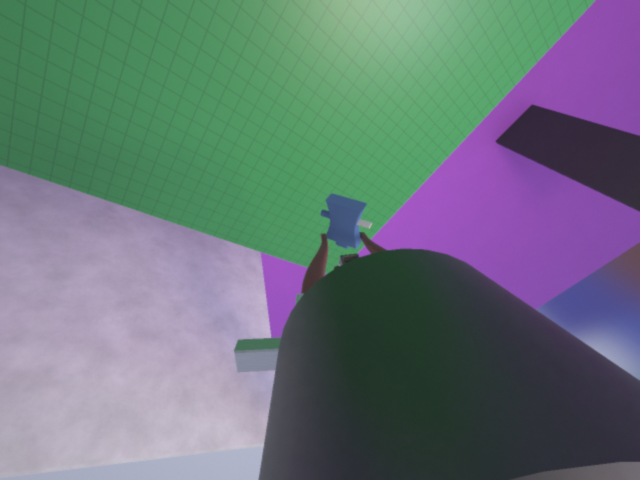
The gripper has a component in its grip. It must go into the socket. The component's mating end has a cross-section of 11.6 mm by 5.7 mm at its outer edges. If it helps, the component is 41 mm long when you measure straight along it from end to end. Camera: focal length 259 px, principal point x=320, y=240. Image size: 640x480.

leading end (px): x=342, y=244
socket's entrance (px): x=350, y=258
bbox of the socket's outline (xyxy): [343, 255, 357, 262]
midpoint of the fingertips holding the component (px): x=342, y=234
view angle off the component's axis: 46°
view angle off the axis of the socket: 41°
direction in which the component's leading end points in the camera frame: [0.01, 0.73, 0.69]
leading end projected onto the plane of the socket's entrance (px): x=341, y=255
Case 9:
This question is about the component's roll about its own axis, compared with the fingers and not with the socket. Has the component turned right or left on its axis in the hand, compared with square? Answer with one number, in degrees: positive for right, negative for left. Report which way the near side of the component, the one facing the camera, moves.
-31
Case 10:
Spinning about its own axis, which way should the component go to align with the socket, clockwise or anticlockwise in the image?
It should go anticlockwise.
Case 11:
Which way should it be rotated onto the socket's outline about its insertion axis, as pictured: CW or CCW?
CCW
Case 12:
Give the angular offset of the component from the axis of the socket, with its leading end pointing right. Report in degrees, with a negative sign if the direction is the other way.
+3
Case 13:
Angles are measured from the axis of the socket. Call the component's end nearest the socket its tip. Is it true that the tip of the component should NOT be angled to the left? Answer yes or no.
no
